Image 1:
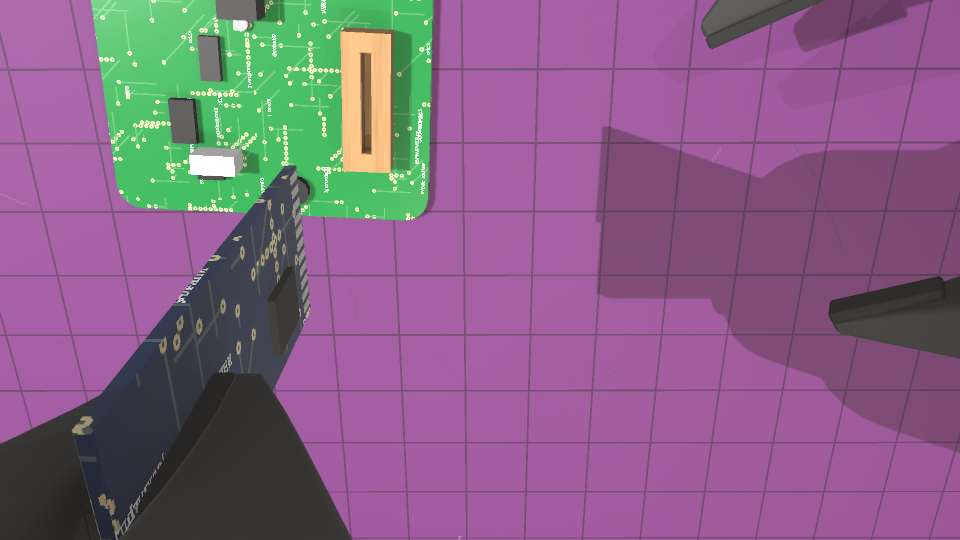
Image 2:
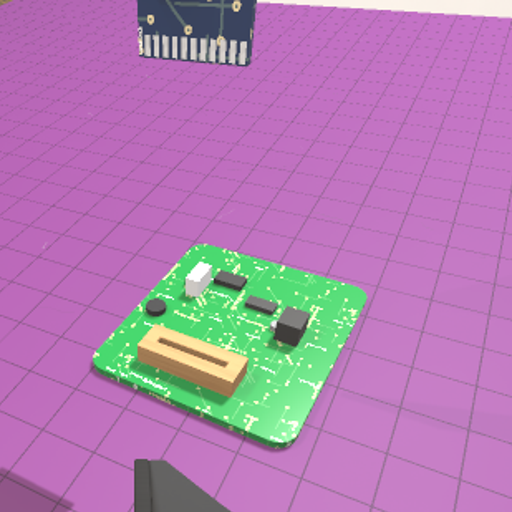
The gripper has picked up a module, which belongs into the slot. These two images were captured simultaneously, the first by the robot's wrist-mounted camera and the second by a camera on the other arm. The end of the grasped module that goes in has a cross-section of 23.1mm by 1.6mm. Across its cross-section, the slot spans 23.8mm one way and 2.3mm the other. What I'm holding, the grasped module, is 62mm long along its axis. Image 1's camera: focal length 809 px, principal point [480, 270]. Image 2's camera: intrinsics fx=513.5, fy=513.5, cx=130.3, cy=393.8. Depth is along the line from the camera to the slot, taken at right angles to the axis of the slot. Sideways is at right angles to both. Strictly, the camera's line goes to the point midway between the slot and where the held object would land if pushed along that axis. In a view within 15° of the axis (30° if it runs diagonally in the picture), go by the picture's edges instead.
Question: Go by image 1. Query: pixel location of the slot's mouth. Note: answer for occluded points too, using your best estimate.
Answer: [366, 104]
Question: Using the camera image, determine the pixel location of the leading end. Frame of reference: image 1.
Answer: [298, 240]
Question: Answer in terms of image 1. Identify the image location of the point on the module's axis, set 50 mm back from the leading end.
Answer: [170, 455]
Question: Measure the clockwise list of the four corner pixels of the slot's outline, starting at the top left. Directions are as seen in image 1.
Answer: [360, 53], [370, 53], [371, 154], [361, 153]
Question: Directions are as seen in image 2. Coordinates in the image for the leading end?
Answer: [192, 60]
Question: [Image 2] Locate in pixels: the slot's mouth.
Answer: [191, 351]
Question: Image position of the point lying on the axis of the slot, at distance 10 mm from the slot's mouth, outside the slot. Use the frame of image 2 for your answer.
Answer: [192, 327]
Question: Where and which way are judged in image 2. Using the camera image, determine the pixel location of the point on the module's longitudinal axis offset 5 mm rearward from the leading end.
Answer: [193, 30]
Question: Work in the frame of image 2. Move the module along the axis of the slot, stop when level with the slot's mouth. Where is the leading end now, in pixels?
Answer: [185, 349]
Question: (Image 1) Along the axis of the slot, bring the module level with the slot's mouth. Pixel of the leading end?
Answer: [366, 113]
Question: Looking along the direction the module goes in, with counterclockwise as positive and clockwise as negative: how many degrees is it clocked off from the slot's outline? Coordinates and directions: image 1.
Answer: 3°
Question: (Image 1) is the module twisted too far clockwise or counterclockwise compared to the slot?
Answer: counterclockwise
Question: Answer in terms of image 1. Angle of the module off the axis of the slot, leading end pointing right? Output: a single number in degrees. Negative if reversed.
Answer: 1
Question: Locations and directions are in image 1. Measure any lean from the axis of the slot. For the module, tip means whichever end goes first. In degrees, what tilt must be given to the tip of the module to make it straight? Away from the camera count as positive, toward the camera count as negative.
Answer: +2°
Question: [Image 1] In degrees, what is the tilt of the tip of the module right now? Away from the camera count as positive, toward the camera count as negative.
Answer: -2°
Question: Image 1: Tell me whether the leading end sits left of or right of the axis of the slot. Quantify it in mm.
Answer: Right, 1.1 mm
